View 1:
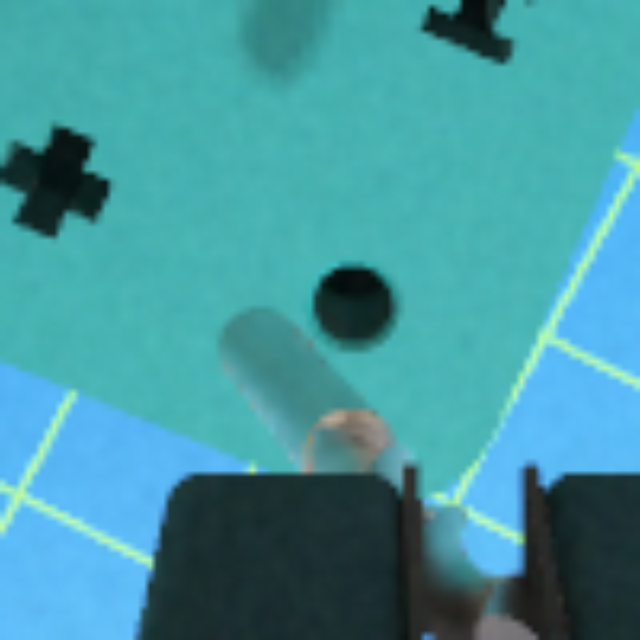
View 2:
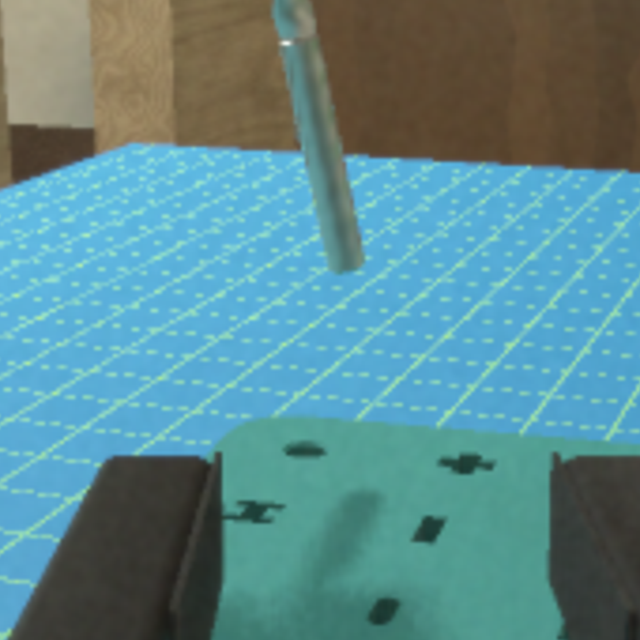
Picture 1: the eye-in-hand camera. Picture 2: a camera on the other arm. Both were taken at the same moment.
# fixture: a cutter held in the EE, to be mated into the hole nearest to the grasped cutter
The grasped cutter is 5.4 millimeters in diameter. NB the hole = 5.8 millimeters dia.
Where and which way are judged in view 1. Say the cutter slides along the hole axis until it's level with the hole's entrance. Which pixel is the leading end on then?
[271, 271]
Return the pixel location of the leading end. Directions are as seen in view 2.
[347, 268]
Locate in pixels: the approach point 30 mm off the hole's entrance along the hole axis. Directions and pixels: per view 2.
[303, 245]
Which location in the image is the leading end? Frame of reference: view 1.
[258, 346]
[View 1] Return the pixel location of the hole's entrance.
[352, 305]
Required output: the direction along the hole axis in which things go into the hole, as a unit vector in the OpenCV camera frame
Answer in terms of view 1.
[0.00, -0.16, 0.99]
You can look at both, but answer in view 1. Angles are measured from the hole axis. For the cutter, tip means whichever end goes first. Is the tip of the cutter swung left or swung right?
It's swung left.
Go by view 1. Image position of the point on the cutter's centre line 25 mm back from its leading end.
[328, 429]
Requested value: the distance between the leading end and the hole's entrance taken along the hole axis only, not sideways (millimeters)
27.1
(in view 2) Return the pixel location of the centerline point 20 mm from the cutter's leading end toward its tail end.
[317, 128]
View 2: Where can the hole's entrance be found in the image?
[306, 449]
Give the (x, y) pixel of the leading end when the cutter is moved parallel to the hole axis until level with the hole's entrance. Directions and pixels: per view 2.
[349, 453]
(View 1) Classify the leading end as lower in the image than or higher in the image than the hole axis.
higher
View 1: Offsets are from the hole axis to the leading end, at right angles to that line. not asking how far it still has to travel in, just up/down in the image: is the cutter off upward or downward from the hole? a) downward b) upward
b
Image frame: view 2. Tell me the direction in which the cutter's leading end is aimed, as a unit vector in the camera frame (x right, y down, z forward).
[0.20, 0.93, 0.30]
